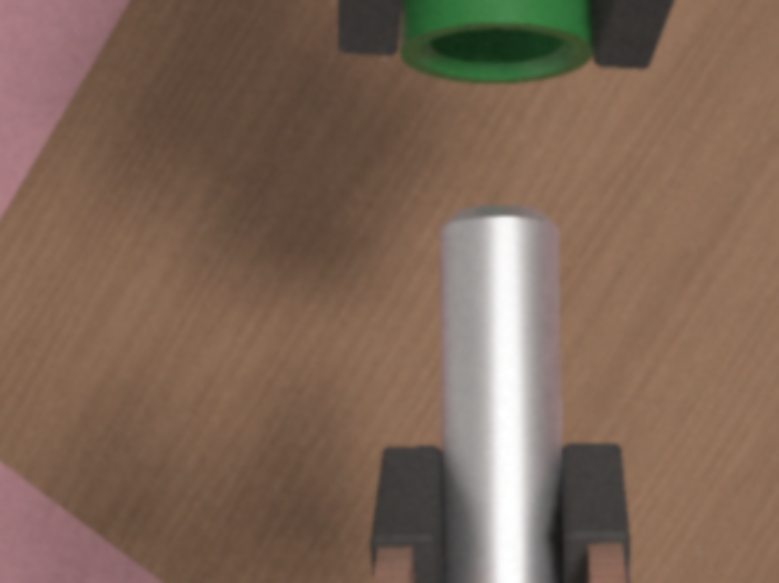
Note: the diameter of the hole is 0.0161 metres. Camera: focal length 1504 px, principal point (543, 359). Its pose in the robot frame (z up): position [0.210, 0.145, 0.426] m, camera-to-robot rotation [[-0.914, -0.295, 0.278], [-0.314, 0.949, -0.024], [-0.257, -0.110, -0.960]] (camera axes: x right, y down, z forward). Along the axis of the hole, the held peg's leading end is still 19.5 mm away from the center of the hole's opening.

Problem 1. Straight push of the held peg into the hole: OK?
Yes. It's lined up and straight, so slide it straight in.

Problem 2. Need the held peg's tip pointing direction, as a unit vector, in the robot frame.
[0.34, -0.94, 0.00]

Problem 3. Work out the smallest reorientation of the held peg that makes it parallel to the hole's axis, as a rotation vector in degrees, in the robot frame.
[0, 0, 0]

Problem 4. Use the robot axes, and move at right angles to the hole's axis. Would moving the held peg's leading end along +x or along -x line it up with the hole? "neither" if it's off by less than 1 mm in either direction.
neither

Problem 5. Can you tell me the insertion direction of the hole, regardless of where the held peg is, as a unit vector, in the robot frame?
[0.34, -0.94, 0.00]
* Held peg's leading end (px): (498, 214)
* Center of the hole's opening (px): (496, 55)
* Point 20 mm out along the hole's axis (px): (498, 218)
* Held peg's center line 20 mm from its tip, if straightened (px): (500, 382)
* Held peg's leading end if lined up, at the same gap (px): (498, 214)
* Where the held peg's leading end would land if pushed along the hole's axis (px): (496, 55)
